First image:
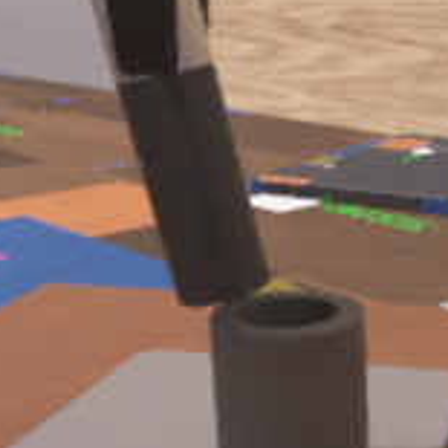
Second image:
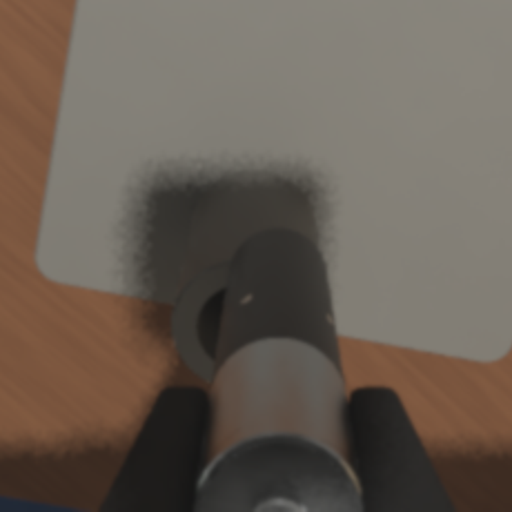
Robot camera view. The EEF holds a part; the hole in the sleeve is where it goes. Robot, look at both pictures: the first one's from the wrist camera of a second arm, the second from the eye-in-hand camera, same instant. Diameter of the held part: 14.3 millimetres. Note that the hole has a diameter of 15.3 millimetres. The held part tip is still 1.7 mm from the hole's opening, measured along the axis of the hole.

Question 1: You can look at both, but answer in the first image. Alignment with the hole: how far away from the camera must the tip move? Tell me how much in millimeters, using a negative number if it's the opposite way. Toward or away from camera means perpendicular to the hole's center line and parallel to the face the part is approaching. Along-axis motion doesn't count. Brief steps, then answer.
The first image: tip at (225, 292), hole at (287, 311)
The second image: tip at (277, 276), hole at (247, 328)
Let g be the gap along the axis, d the offset away from the first image's camera, and s the offset to the right in the first image
s ≈ -9.0 mm
In the first image it looks 3.4 mm out along the axis: 0.95 g + 0.31 d + 0.01 s = 3.4
In the second image it looks 3.9 mm across the axis (right is positive): 0.97 d + 0.24 s = 3.9
Solving: g = 1.6 mm, d = 6.2 mm
=> -6.2

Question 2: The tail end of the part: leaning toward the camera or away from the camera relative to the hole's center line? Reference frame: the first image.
away

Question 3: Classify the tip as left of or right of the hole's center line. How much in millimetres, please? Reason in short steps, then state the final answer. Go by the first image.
Tip at (225, 292), hole at (287, 311)
Gap along the axis ≈ 1.7 mm
Pushed straight in, it lands at (226, 302)
Its miss has a component of 60.8 px left
Scale that way ≈ 6.78 px/mm
Offset = 60.8 / 6.78 = 9.0 mm
=> left, 9.0 mm
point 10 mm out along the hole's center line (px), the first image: (284, 245)
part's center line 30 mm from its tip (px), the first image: (171, 96)
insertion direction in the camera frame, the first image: [0.01, 0.96, 0.29]
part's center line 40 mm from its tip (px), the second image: (278, 445)
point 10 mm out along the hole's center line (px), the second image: (244, 376)
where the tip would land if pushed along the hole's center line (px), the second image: (278, 269)
